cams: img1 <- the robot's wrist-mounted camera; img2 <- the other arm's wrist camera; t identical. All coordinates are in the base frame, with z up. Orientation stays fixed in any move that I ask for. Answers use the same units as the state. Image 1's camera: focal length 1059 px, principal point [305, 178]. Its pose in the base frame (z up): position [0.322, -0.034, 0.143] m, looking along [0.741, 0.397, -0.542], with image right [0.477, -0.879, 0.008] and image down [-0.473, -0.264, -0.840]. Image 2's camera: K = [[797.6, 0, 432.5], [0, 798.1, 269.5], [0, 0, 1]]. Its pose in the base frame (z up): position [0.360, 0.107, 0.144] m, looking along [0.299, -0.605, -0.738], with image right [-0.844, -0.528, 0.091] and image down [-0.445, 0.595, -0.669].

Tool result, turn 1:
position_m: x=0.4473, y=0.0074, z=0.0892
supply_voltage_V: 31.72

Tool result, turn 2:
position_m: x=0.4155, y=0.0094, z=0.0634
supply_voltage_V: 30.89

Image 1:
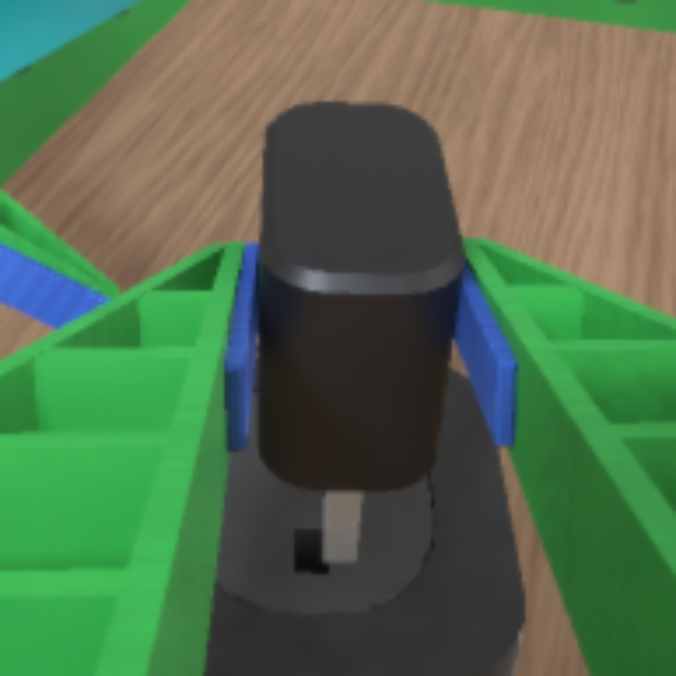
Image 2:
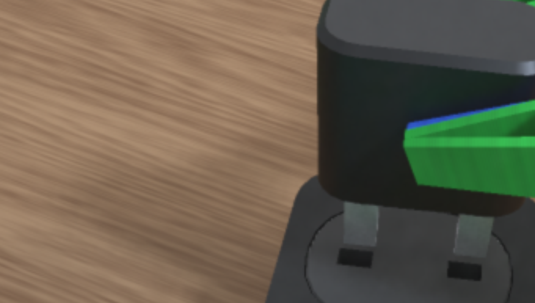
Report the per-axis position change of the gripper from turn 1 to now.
x=-0.0318, y=0.0020, z=-0.0258
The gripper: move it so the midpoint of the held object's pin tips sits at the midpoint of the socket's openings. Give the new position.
x=0.4146, y=0.0126, z=0.0611
